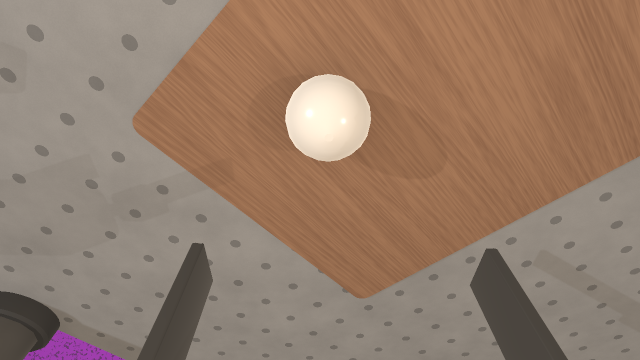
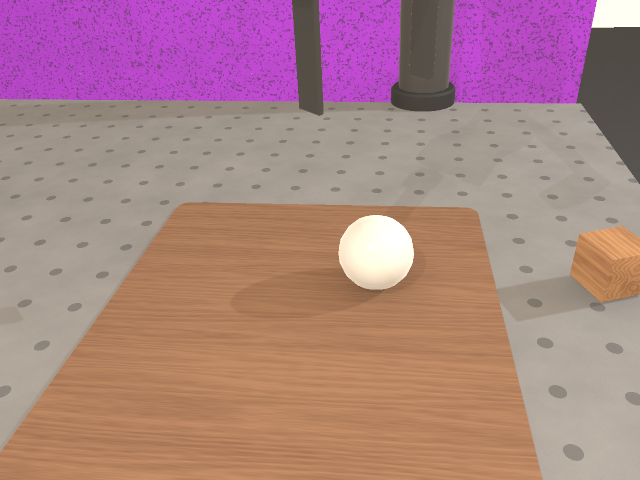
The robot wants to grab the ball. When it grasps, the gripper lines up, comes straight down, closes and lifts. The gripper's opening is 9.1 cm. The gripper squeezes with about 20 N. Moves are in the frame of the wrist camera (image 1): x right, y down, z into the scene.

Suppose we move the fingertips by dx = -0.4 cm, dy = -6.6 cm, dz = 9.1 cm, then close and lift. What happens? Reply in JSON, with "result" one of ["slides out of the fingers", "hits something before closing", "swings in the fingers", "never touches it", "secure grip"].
{"result": "secure grip"}
